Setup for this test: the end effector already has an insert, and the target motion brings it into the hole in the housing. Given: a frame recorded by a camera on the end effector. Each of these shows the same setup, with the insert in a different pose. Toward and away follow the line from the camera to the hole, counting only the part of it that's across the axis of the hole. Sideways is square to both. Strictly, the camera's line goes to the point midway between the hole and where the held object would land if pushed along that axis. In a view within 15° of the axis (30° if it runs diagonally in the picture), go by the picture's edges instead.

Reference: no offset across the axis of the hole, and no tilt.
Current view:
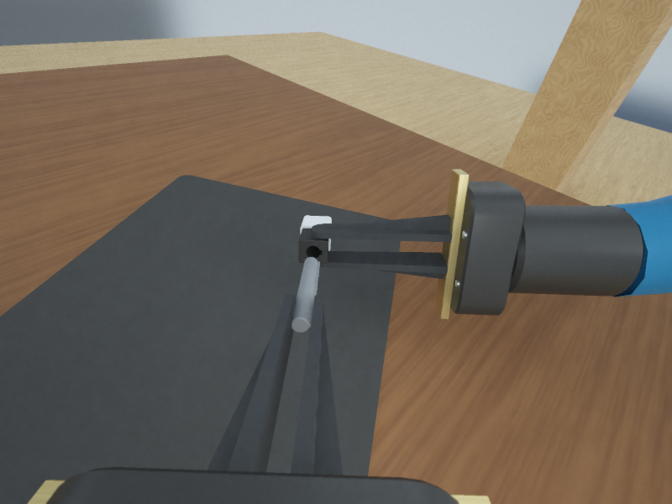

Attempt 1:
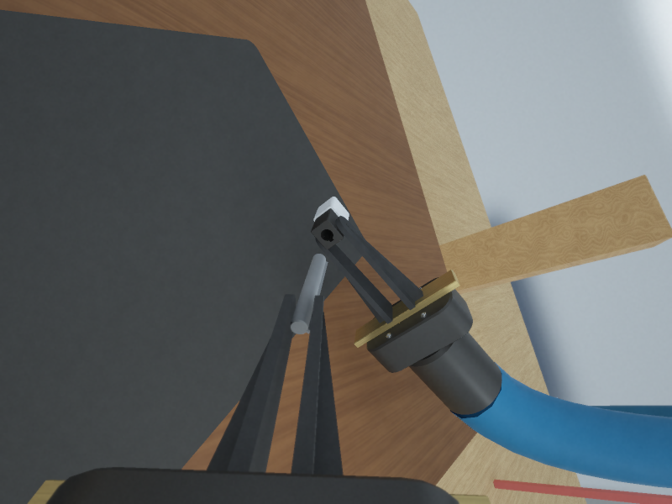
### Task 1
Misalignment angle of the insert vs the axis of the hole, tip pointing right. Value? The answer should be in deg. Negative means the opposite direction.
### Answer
1
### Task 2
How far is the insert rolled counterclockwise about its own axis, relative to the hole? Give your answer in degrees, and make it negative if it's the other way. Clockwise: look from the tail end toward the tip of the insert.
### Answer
23
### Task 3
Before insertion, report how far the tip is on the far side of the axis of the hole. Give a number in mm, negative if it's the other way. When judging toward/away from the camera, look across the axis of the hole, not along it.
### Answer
-4

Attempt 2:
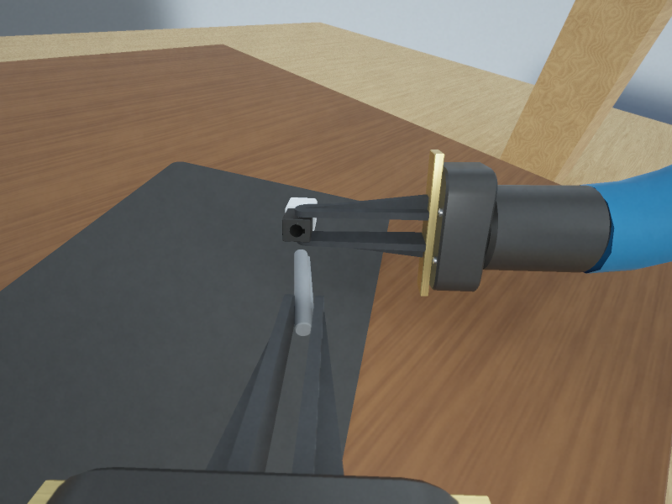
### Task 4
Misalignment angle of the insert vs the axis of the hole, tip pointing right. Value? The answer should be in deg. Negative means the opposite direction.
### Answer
-8
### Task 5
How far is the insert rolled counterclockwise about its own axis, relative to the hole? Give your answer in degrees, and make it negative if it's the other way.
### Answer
-24
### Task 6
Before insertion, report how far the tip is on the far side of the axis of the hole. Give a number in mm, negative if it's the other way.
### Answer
2

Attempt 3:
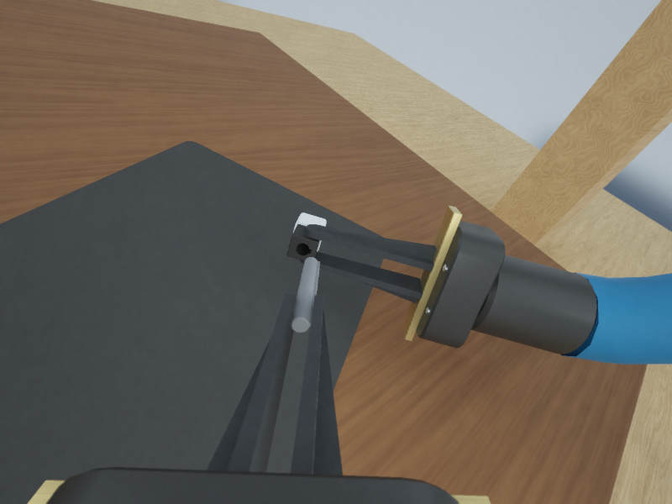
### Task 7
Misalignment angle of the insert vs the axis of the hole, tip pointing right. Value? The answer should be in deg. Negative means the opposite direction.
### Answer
-2
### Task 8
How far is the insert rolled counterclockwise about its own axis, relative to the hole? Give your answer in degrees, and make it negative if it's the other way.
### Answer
19
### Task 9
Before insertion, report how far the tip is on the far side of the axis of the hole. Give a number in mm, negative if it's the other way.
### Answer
-4

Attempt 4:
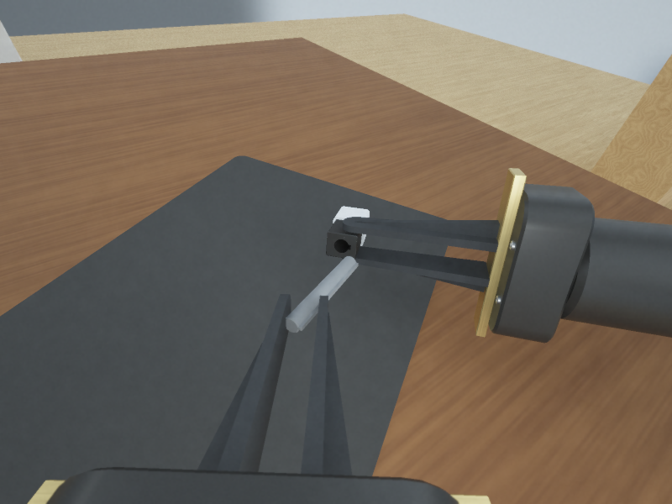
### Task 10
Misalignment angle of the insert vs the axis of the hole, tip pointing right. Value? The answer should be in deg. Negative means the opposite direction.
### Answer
13
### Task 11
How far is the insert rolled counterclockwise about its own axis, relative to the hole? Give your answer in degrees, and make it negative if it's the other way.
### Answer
2
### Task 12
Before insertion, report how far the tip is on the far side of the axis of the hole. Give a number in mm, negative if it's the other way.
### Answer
2

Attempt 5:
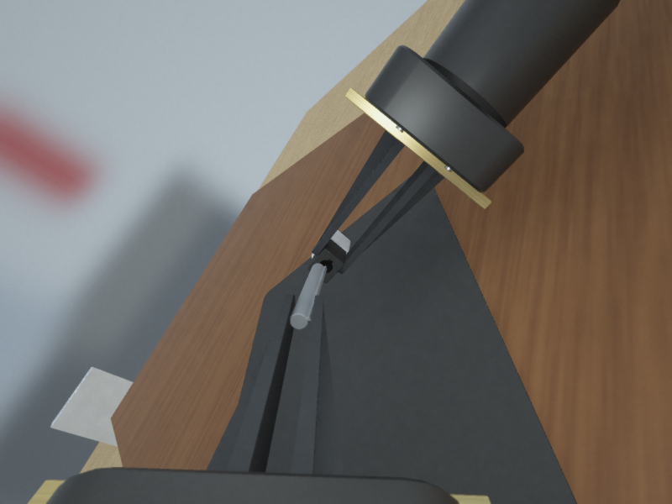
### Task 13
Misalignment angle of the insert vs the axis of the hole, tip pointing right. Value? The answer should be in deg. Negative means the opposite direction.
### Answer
-1
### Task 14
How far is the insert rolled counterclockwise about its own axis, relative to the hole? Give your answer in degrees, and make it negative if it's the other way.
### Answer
-33
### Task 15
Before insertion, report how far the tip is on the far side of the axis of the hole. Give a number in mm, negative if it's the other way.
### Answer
-1

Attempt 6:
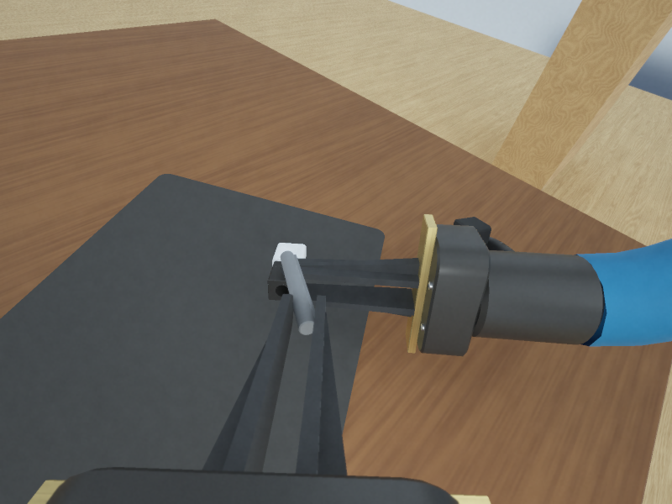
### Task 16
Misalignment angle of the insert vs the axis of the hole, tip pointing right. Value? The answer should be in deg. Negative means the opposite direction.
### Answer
-16
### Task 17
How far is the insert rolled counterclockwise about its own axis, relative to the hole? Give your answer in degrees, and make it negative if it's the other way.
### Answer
1
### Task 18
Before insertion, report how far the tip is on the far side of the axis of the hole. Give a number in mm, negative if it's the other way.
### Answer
-32

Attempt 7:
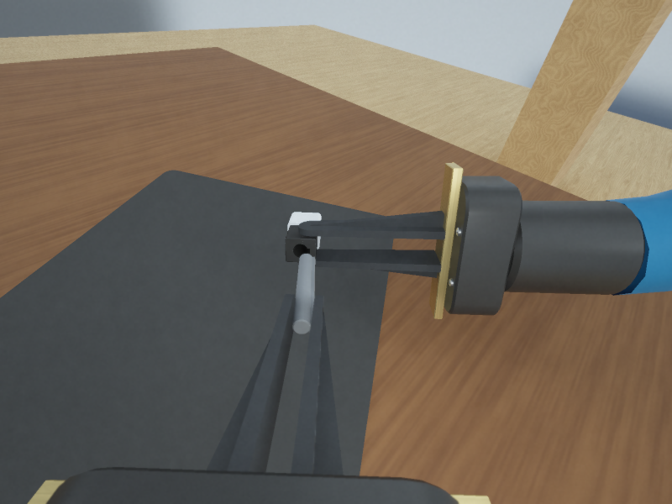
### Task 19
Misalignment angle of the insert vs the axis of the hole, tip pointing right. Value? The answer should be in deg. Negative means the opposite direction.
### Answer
-3
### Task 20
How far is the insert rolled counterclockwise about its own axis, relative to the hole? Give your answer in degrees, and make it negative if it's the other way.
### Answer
11
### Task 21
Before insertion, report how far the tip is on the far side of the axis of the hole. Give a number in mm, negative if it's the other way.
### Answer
2
